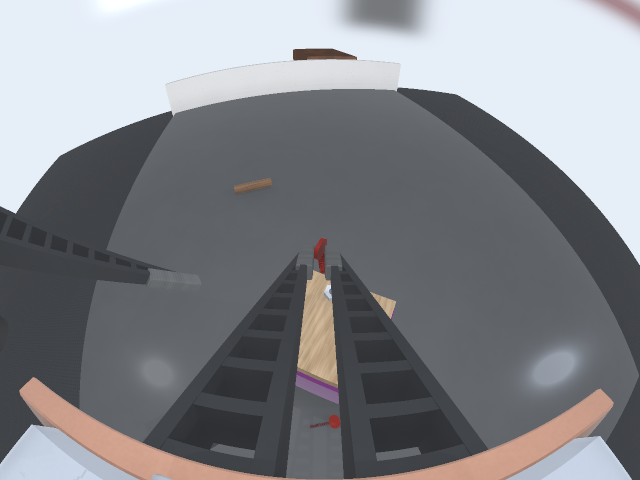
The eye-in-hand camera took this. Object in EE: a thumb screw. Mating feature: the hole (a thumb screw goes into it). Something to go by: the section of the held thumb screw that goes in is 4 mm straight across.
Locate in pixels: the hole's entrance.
(332, 291)
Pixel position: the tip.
(322, 271)
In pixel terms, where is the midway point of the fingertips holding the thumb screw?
(319, 251)
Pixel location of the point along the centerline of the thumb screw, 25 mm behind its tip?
(319, 244)
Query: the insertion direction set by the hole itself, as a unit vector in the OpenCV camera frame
[-0.01, 0.65, 0.76]
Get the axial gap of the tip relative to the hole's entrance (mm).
16 mm
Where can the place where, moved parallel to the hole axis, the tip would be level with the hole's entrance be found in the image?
(322, 284)
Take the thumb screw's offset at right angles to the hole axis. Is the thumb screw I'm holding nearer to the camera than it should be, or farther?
It's farther than it should be.
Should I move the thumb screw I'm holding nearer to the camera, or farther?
I should move it nearer.
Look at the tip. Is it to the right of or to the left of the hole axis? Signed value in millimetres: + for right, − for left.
-7
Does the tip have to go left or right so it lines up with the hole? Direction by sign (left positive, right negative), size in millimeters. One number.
-7
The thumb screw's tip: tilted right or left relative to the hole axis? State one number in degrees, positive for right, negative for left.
+5
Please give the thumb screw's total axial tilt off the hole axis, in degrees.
5°
